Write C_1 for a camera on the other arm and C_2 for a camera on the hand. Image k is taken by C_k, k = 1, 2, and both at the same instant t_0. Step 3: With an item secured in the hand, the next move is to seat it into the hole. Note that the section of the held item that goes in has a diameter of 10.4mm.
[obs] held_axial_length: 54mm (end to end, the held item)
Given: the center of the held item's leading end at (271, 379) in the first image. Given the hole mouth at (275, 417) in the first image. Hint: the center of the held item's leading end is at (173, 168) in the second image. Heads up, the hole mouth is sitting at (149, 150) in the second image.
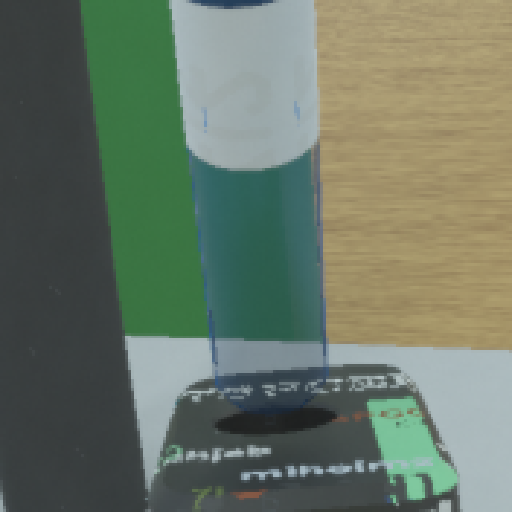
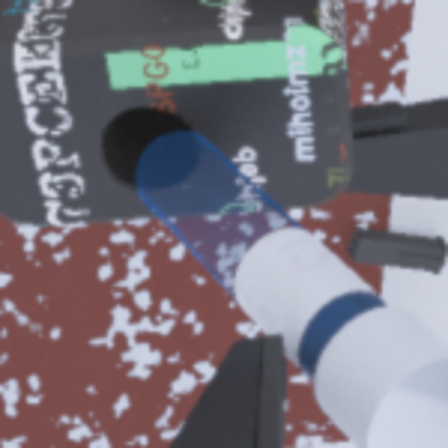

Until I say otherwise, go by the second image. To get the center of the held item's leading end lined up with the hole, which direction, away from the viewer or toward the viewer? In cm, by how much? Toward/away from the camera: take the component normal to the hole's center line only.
Away, 0.08 cm

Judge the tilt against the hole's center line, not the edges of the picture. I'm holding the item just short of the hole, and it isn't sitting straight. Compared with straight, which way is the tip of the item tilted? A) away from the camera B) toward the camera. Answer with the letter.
A

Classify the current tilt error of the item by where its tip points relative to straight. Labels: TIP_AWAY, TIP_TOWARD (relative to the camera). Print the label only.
TIP_AWAY
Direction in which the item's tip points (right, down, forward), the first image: [0.07, 0.72, 0.69]
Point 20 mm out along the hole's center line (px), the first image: (257, 206)
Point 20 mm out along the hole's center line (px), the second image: (132, 245)
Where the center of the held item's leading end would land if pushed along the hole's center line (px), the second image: (175, 149)

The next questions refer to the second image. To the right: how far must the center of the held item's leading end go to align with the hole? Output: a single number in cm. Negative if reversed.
-0.31

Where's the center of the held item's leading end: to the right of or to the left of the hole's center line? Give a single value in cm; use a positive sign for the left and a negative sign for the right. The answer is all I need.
-0.31

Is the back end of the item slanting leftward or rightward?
It slants rightward.
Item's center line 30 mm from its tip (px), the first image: (249, 91)
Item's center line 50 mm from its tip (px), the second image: (404, 396)
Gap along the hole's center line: 0.44 cm
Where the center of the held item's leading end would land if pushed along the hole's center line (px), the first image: (275, 425)
